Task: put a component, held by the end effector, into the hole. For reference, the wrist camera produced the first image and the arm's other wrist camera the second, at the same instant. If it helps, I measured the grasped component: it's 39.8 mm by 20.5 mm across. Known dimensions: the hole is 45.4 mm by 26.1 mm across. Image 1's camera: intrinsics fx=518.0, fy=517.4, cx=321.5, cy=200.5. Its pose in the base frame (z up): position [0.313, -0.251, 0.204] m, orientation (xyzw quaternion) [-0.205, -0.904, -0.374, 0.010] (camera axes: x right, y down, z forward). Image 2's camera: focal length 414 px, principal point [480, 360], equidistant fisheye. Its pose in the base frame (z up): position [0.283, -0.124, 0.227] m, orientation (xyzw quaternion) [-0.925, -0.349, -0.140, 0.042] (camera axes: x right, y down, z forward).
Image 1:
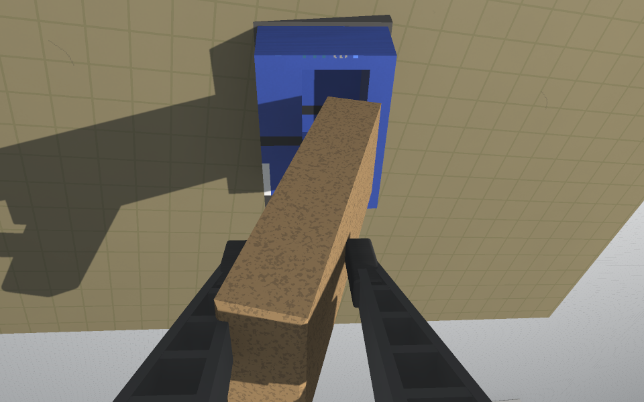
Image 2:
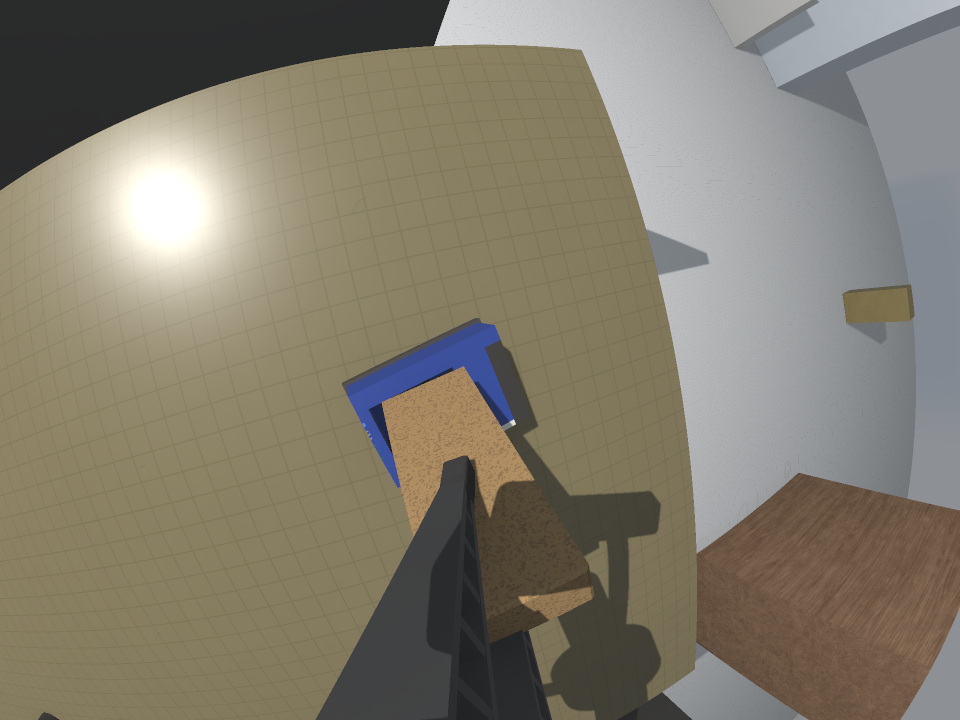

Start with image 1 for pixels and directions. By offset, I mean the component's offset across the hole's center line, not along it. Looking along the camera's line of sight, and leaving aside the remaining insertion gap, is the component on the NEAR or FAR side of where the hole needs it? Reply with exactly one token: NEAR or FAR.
FAR
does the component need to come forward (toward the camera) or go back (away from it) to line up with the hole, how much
forward, 5.5 mm
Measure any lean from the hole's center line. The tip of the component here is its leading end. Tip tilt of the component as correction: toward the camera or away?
As correction, the tip should be tilted 10° toward the camera.
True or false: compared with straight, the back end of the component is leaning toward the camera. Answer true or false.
true
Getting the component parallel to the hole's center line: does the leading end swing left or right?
left
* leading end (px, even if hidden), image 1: [351, 144]
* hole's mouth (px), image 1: [333, 119]
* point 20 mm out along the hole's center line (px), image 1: [336, 149]
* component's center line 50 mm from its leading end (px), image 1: [323, 216]
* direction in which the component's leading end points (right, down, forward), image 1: [0.23, -0.55, 0.80]
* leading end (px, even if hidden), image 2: [429, 400]
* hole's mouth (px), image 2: [422, 411]
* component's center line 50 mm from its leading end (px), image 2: [459, 471]
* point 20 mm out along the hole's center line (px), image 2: [431, 422]
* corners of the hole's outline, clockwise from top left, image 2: [368, 409], [452, 366], [472, 412], [392, 454]
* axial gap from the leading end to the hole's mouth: 10.9 mm
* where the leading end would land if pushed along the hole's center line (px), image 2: [424, 395]
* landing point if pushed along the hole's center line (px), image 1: [349, 128]
